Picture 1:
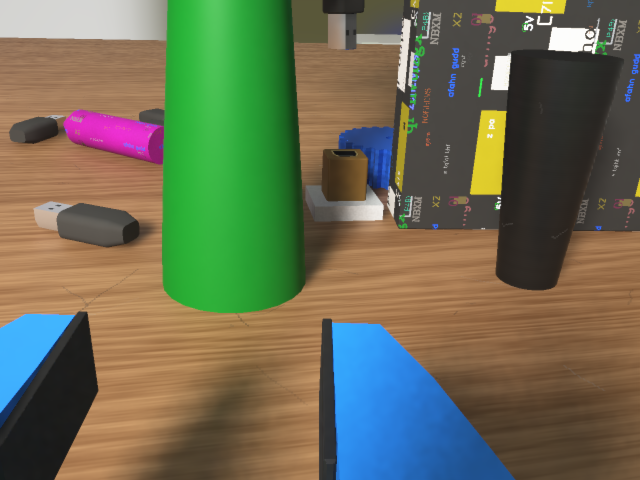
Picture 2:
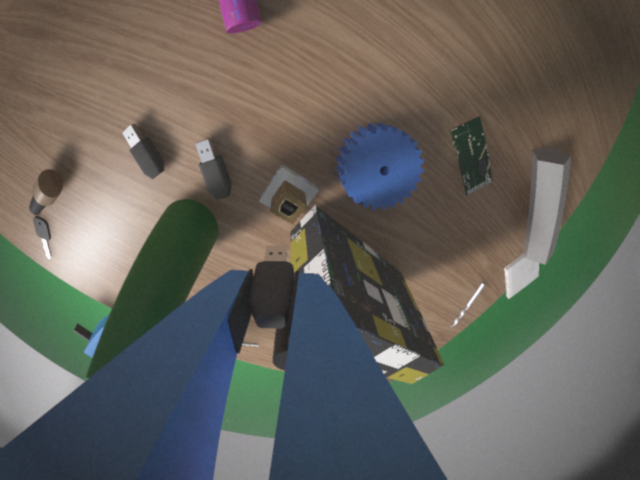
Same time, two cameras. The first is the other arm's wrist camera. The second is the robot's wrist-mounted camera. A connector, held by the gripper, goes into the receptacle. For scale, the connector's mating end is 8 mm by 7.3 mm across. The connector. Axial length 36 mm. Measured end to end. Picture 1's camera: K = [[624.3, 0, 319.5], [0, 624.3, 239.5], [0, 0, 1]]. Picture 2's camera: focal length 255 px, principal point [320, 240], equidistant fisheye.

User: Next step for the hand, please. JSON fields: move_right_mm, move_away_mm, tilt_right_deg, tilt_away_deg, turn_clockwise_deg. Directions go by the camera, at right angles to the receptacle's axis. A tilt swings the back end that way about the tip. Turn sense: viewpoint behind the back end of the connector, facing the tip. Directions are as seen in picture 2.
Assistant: {"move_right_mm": 4.4, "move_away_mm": -0.8, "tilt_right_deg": 2, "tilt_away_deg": 2, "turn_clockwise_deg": 34}
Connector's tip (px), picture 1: [343, 49]
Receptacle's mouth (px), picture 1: [345, 153]
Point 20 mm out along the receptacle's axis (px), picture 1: [348, 100]
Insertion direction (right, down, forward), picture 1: [-0.04, 0.92, 0.39]
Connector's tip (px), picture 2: [277, 252]
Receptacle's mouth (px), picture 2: [288, 208]
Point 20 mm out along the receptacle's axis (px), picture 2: [288, 227]
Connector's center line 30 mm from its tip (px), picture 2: [271, 306]
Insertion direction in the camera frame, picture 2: [-0.10, -0.56, 0.82]
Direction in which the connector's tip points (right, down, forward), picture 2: [-0.08, -0.52, 0.85]
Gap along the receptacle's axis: 38.7 mm
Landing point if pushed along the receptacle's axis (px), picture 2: [280, 209]
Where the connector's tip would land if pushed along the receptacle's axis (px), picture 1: [338, 155]
